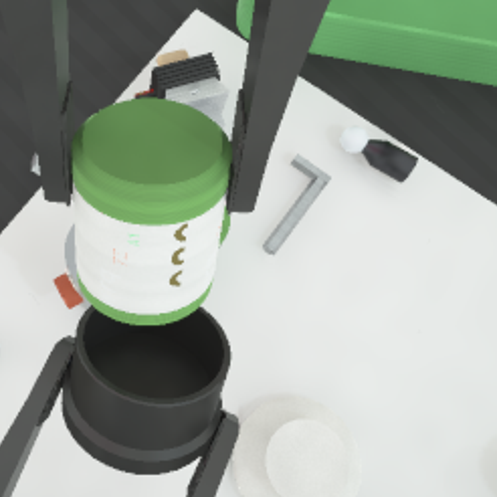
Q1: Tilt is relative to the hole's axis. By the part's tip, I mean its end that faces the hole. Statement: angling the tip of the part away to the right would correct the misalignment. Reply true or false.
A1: false

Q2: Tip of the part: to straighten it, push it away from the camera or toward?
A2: Toward

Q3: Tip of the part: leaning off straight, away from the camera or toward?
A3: Away

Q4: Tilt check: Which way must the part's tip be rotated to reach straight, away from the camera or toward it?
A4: The tip must be rotated 8° toward the camera.

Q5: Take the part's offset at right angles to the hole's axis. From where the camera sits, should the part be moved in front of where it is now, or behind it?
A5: in front

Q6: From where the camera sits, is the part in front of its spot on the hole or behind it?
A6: behind

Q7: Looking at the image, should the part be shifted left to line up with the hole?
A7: No

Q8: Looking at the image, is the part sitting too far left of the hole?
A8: Yes
